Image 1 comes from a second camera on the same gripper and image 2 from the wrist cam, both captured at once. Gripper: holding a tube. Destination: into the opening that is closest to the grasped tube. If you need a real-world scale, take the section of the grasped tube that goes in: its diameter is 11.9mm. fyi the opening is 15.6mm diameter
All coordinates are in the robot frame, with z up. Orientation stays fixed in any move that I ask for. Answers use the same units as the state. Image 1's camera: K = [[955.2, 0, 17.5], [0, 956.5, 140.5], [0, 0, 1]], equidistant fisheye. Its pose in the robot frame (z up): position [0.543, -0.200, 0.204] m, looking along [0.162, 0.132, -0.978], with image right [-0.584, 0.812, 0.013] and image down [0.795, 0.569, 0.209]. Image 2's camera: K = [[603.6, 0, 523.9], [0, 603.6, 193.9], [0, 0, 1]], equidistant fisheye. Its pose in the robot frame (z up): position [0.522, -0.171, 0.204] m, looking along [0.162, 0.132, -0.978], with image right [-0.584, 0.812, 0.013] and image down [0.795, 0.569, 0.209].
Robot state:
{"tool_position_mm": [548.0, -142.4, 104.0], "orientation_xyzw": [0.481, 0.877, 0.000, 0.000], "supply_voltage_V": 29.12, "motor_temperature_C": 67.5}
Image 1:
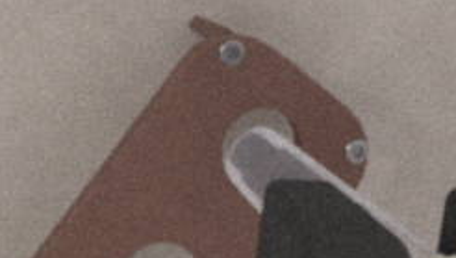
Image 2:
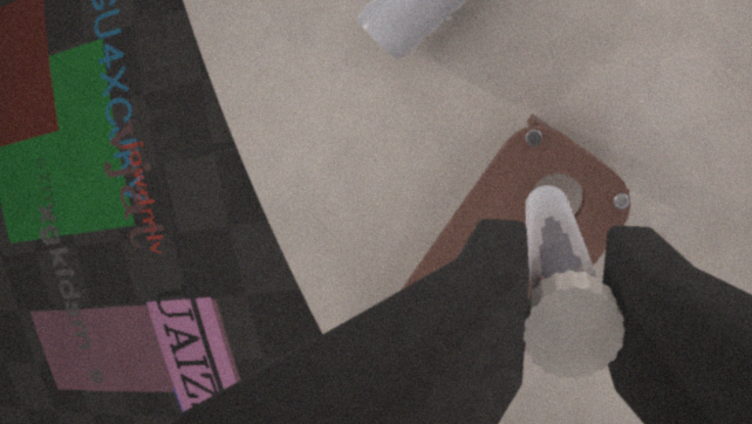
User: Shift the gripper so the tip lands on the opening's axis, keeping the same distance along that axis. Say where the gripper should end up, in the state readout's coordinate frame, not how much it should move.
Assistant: [546.2, -139.4, 104.0]

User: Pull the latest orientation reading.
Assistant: [0.481, 0.877, 0.000, 0.000]
